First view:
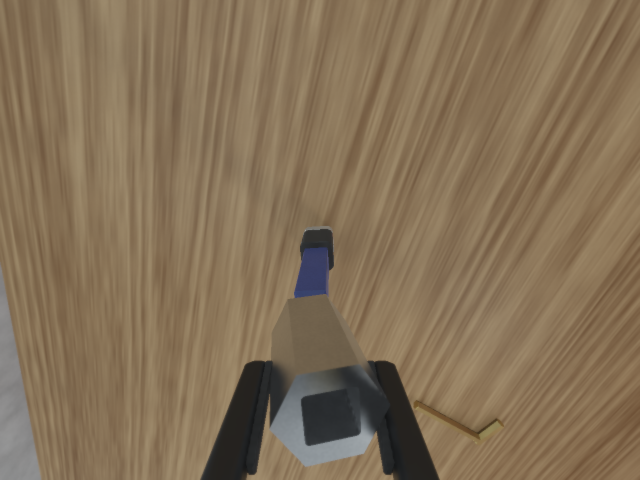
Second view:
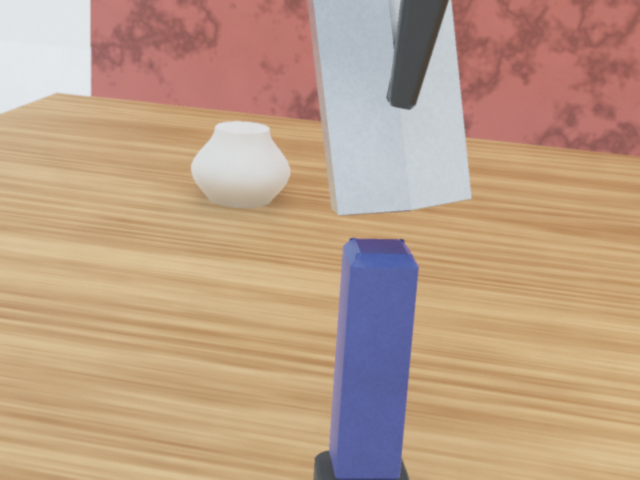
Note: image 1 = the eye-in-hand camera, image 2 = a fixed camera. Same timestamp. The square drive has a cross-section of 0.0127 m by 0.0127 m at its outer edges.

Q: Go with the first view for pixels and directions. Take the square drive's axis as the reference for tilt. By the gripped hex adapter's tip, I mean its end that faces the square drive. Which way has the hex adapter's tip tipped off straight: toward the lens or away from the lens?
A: Away from the lens, by 11.2°.
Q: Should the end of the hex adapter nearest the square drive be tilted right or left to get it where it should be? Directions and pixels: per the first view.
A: right
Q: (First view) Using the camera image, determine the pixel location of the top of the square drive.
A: [310, 307]
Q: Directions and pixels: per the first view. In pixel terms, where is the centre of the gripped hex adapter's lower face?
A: [309, 326]
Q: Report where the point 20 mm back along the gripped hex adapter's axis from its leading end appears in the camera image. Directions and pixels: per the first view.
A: [317, 360]
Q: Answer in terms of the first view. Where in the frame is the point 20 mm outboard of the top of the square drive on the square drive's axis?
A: [306, 343]
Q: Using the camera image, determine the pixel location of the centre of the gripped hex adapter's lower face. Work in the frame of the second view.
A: [399, 205]
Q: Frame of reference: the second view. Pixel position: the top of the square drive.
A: [380, 246]
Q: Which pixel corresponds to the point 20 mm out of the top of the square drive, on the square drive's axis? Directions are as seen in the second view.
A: [389, 140]
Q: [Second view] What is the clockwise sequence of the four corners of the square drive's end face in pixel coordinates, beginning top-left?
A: [349, 236], [403, 237], [413, 256], [356, 254]
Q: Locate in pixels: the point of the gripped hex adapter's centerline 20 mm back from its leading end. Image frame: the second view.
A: [387, 96]
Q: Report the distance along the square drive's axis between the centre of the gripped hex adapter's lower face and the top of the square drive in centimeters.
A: 0.80 cm
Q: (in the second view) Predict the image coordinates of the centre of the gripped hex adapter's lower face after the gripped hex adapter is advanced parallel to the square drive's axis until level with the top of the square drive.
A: [396, 246]
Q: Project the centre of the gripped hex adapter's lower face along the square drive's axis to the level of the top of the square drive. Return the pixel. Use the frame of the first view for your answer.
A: [311, 313]
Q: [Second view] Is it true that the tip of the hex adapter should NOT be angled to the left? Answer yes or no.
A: no
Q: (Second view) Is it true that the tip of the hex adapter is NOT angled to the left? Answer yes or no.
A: yes
